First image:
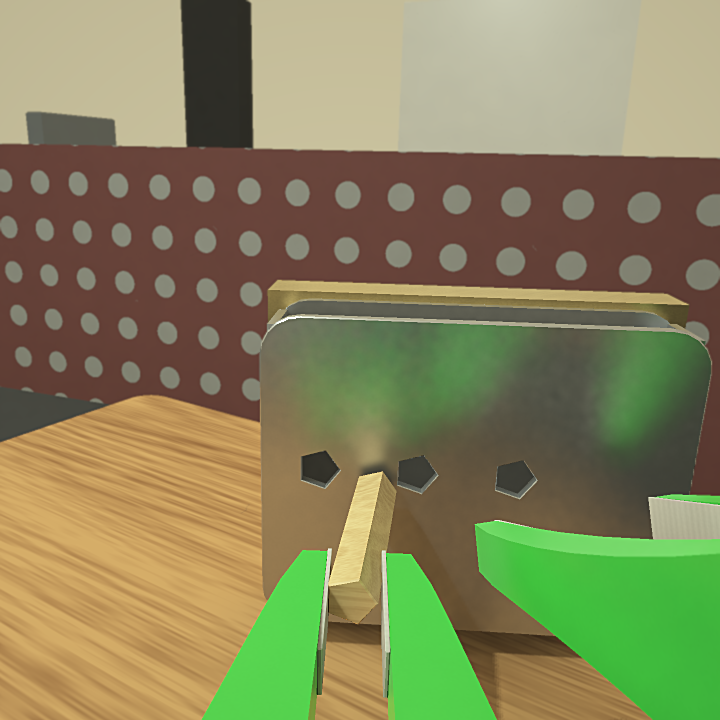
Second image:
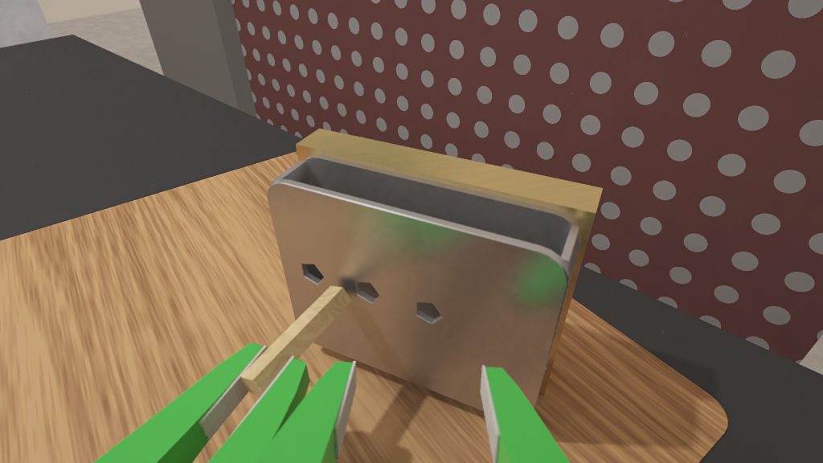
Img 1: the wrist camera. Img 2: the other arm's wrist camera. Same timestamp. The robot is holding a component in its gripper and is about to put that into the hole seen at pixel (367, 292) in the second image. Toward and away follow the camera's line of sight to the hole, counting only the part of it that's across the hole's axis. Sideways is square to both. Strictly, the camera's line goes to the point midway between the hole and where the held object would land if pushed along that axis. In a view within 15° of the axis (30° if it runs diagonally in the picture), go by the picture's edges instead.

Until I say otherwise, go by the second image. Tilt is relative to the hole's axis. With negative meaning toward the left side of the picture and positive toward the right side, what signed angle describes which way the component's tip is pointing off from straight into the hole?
+3°

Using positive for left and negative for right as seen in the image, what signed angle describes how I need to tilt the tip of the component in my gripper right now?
3°

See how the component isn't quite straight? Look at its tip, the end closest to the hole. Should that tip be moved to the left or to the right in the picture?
Left

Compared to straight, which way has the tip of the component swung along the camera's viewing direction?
Toward the camera

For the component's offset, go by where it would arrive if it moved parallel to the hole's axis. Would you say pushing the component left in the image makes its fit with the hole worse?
Yes

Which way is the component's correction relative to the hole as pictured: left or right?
Right

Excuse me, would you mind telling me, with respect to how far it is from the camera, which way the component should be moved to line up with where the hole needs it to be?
Nearer the camera
